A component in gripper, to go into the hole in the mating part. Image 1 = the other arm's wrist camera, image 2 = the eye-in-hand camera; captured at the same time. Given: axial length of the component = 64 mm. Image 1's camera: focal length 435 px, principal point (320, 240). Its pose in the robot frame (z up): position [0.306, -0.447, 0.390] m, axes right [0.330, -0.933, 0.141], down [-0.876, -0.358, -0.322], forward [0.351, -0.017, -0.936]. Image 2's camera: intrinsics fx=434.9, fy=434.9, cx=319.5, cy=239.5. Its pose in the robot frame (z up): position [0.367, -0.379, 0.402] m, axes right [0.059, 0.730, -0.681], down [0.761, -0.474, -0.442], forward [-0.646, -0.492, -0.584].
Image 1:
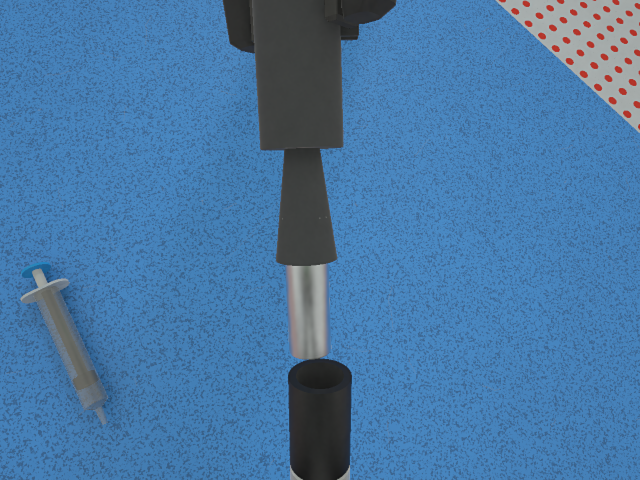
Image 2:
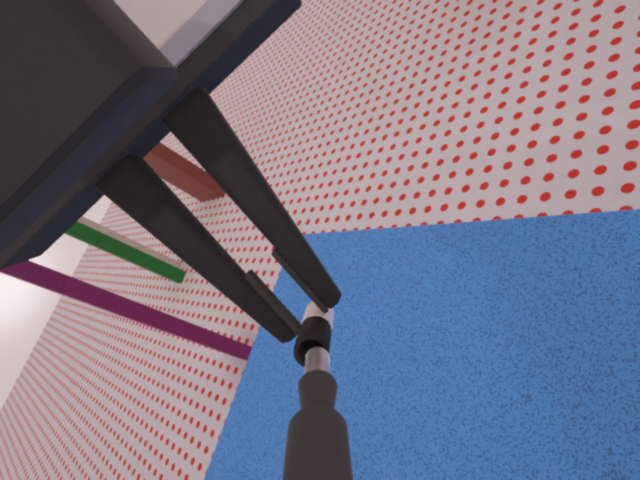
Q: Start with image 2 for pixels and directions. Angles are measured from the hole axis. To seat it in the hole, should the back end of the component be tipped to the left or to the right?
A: left
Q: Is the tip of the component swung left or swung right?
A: It's swung left.
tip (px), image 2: (317, 357)
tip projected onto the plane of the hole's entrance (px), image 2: (318, 352)
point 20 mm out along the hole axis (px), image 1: (320, 255)
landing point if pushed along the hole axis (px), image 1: (310, 370)
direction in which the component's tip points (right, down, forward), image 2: [-0.01, -0.21, 0.98]
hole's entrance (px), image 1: (320, 375)
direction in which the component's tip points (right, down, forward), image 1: [0.03, 0.98, 0.17]
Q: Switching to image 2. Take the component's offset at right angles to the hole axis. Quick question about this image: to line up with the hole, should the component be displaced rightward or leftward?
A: It should be displaced leftward.
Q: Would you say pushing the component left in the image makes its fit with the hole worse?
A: No
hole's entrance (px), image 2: (311, 352)
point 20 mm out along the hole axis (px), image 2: (303, 387)
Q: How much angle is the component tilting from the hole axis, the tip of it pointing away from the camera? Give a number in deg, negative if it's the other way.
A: -1.4
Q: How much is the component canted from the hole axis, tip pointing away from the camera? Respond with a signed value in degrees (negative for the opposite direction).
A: -1.4
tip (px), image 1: (310, 350)
